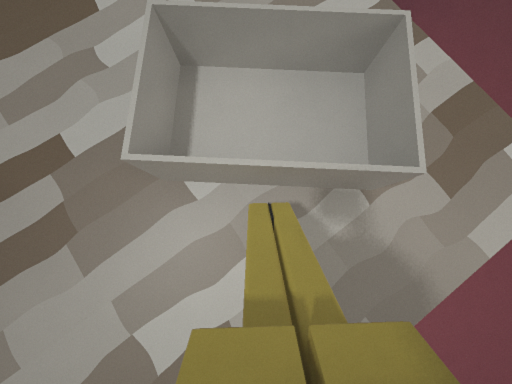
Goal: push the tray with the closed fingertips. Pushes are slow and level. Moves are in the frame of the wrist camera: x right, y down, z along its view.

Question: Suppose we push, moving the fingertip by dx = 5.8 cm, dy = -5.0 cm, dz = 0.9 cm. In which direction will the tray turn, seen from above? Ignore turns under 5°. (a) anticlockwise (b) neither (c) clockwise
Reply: a

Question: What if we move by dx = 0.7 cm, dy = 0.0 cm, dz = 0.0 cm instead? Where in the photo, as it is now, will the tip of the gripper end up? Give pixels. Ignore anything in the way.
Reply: (279, 214)

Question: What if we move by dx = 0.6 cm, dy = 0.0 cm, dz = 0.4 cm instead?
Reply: (277, 214)

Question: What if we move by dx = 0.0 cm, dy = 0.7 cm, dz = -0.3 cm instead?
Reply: (269, 225)

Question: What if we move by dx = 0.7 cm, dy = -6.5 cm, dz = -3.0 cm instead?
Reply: (284, 104)

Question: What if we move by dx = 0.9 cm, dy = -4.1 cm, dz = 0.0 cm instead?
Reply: (281, 157)

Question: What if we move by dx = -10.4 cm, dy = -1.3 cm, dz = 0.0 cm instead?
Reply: (121, 196)

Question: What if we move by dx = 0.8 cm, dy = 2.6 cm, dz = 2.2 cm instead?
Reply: (277, 244)
